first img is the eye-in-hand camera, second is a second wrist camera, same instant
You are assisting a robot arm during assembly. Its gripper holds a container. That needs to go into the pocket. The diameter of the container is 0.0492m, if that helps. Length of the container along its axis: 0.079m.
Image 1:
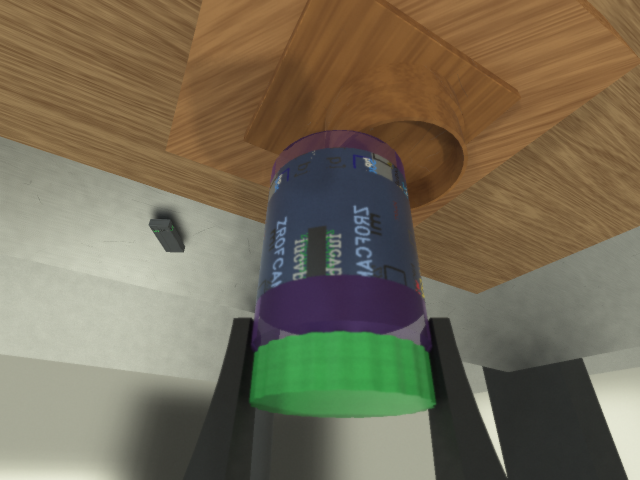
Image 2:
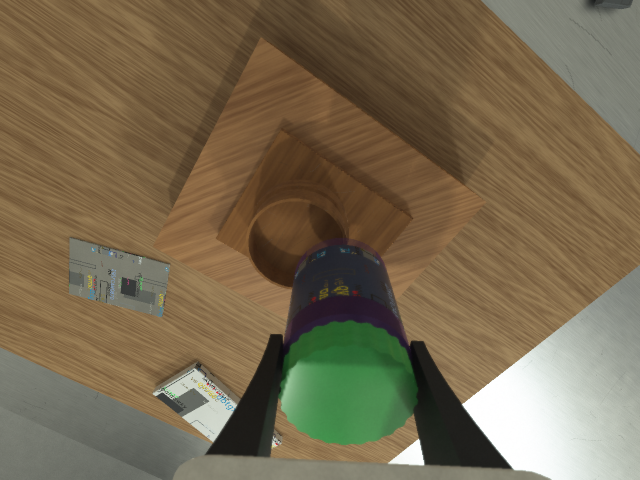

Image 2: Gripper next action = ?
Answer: Shift the container 25 mm left and 11 mm toward the camera. Then slide it straight in.
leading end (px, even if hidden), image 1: (337, 178)
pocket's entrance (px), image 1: (396, 173)
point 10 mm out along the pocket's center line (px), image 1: (399, 191)
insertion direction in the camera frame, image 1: [0.01, -0.84, 0.54]
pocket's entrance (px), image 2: (296, 246)
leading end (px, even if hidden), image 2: (340, 277)
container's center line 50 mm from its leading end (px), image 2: (344, 341)
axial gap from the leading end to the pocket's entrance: 13 mm
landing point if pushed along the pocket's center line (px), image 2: (339, 266)
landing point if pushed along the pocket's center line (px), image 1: (336, 154)
